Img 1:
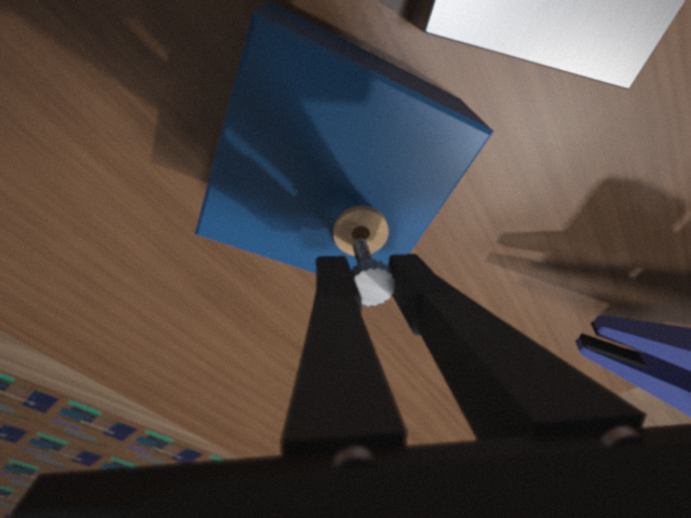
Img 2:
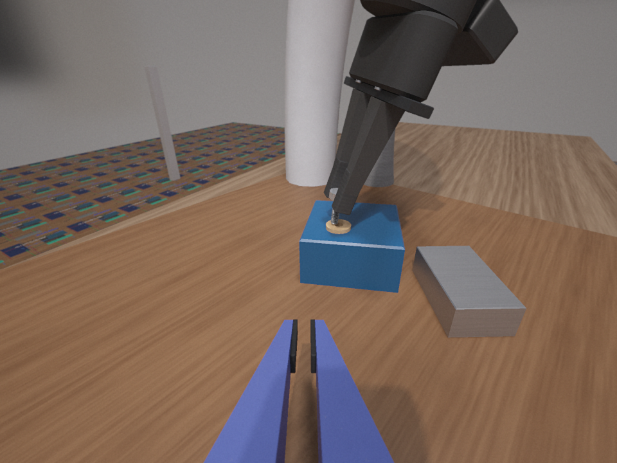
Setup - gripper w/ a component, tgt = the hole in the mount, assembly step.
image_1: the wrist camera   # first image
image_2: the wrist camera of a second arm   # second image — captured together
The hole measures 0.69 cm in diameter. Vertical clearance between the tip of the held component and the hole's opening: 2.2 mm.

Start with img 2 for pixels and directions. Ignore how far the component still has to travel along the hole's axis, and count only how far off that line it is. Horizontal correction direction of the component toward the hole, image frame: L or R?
R

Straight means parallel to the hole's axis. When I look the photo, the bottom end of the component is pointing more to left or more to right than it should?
left

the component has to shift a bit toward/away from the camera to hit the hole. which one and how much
away, 0.8 mm

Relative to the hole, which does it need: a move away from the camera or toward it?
away

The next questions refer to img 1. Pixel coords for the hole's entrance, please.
[360, 233]

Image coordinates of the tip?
[359, 245]

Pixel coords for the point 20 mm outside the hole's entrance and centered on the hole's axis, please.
[365, 267]

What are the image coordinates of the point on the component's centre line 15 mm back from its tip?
[366, 267]

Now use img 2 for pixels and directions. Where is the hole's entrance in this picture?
[338, 224]

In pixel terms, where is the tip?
[334, 222]

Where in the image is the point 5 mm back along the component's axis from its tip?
[335, 217]

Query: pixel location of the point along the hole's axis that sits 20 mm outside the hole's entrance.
[339, 201]

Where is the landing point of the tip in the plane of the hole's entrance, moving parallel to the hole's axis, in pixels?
[334, 224]

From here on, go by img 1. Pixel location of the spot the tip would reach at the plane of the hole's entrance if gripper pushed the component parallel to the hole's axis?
[359, 241]
